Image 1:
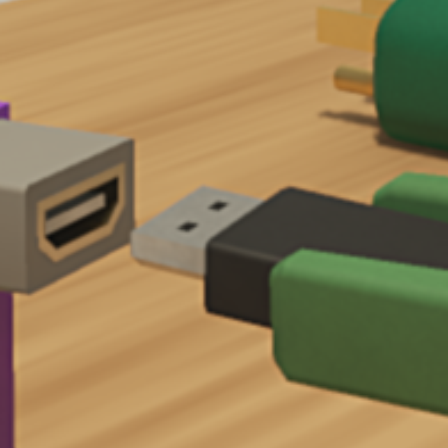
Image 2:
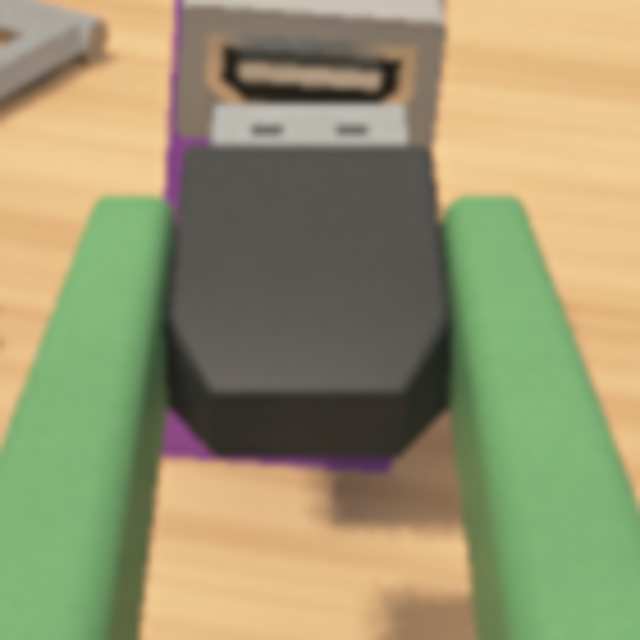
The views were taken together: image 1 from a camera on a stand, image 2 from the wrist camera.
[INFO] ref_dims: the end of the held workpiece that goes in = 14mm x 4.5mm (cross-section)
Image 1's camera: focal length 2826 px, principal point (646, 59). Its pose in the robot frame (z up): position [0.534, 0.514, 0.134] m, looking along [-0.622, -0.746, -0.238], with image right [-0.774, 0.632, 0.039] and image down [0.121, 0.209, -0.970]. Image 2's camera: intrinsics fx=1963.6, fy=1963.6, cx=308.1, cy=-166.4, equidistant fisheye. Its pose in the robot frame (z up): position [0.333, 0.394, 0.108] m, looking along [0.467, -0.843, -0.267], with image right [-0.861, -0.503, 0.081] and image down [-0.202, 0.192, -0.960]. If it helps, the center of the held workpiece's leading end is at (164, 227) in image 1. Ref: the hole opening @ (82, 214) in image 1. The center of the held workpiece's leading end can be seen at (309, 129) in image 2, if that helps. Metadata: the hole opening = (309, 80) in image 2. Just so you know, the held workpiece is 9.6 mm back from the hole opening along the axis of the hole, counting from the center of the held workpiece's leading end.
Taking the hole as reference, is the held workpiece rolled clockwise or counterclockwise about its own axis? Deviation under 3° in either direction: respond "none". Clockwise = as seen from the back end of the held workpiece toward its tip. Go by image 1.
counterclockwise
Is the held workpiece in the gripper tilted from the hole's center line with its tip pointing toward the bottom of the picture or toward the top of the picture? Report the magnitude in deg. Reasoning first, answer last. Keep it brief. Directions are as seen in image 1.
Tip at (164, 227)
10 mm back along its center line: (253, 249)
If it were straight, that would be at (253, 241)
The difference has a component of 7.4 px toward the bottom of the picture
At about 10.06 px/mm, that's 7.4 / 10.06 = 0.7 mm
Its back end leans asin(0.7 / 10) = 4° that way, so its tip points toward the top of the picture
=> up, 4°
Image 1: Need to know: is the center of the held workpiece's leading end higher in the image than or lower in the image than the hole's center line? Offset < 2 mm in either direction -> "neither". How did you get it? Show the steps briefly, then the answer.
Tip at (164, 227), hole at (82, 214)
Gap along the axis ≈ 9.6 mm
Pushed straight in, it lands at (82, 214)
Its miss has a component of 0.1 px toward the bottom of the picture
Scale that way ≈ 9.83 px/mm
Offset = 0.1 / 9.83 = 0.0 mm
=> neither
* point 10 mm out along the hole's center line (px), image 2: (310, 131)
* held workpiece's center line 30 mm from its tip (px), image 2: (308, 361)
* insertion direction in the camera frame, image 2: [0.00, -0.27, 0.96]
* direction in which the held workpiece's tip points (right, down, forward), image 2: [0.00, -0.34, 0.94]
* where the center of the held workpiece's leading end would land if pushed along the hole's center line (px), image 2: (309, 80)
